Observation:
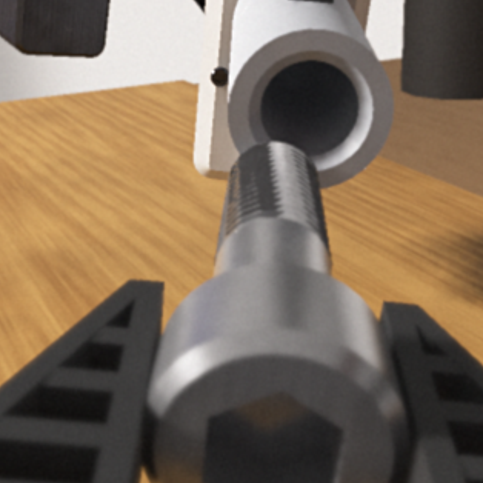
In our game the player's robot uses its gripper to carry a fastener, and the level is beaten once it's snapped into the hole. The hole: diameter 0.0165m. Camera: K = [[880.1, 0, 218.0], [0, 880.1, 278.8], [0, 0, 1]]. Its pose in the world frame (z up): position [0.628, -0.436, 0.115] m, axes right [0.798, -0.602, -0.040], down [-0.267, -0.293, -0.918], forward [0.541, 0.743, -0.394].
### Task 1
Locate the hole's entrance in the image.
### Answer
(310, 113)

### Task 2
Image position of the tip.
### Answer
(273, 184)

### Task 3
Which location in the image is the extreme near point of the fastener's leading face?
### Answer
(267, 143)

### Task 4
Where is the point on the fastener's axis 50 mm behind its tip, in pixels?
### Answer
(272, 316)

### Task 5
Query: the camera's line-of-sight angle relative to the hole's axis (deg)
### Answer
18°

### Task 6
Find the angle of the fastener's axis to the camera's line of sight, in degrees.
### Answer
18°

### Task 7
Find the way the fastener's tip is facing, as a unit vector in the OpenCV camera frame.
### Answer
[0.06, -0.41, 0.91]

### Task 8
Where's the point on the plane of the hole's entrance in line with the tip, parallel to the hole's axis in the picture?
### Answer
(272, 182)

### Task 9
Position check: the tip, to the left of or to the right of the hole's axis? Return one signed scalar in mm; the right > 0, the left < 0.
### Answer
-8

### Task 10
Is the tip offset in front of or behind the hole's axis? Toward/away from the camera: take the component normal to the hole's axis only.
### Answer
Behind

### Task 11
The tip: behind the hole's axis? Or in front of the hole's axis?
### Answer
Behind

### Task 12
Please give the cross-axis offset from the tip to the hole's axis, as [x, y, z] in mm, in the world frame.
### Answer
[4.3, -4.7, 12.0]

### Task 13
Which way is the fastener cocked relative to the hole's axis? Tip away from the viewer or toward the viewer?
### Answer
Away

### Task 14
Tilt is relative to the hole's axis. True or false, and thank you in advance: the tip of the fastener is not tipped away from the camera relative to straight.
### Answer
False

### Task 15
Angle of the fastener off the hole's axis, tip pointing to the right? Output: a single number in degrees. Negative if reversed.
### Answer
1

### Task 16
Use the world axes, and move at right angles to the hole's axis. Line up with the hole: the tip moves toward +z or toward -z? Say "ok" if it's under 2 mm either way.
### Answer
+z

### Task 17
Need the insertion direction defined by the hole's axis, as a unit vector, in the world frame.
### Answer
[0.63, 0.78, 0.08]
